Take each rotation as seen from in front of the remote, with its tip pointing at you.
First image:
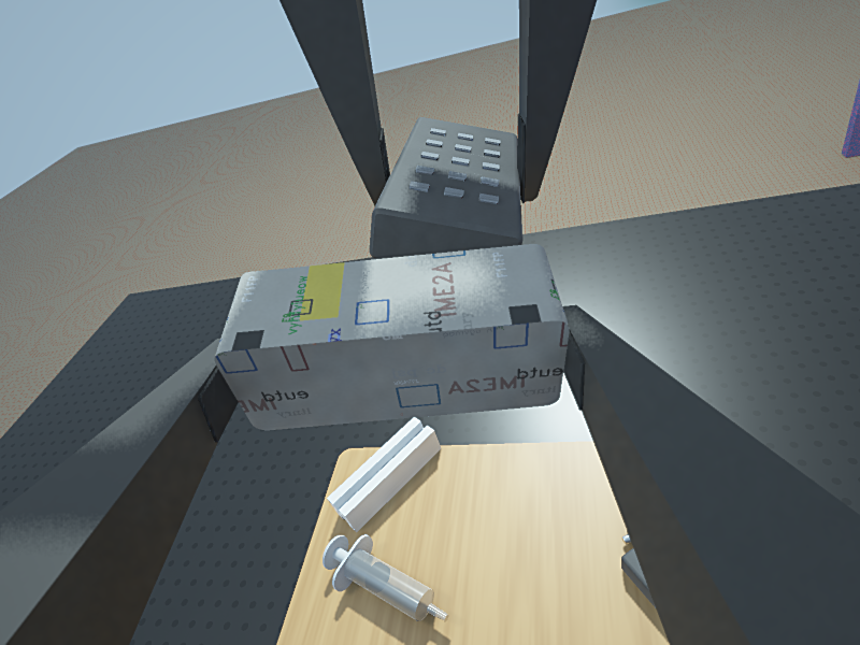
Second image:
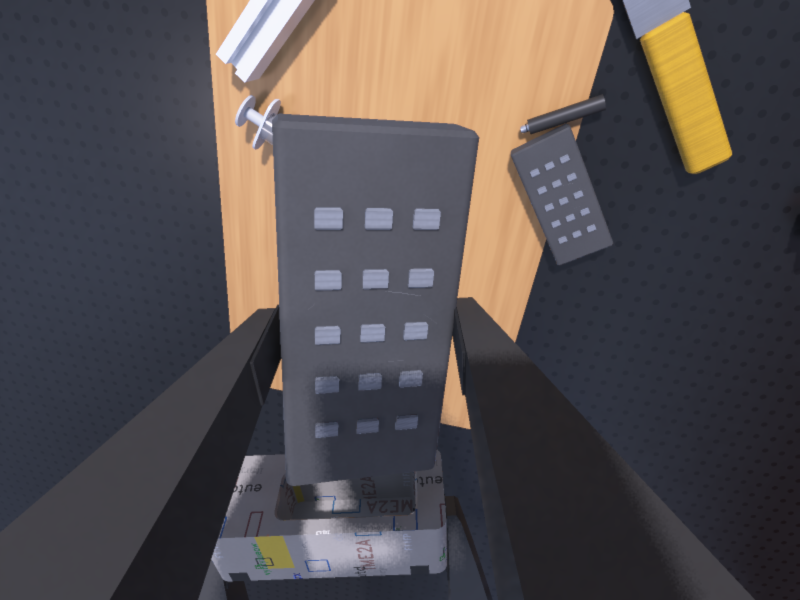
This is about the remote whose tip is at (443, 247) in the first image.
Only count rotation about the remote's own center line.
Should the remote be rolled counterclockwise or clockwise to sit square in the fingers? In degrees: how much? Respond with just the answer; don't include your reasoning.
counterclockwise, 13 degrees
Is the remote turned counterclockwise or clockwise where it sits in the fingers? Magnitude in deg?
clockwise, 13 degrees
